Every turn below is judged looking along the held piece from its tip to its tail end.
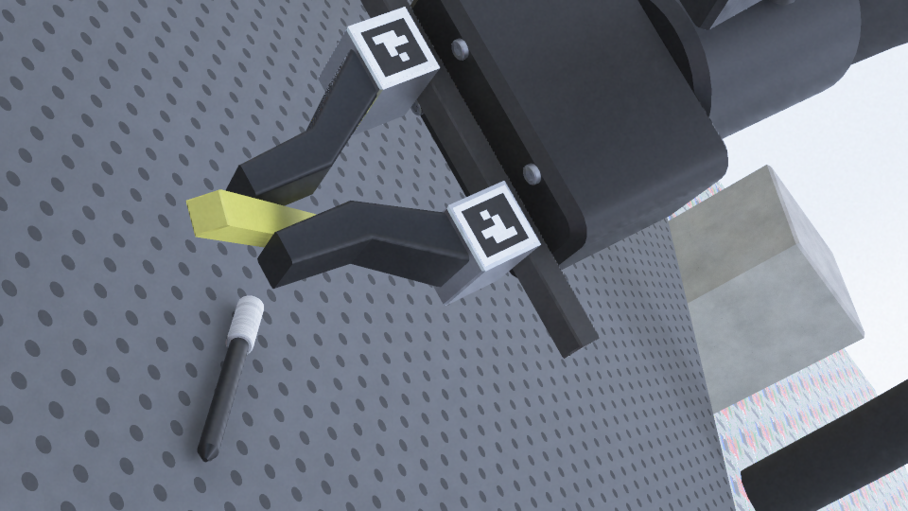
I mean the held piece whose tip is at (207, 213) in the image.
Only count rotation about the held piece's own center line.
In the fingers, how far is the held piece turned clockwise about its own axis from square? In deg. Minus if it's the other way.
+13
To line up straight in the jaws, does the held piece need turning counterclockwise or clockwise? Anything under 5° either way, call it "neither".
counterclockwise
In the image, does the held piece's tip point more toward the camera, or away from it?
toward
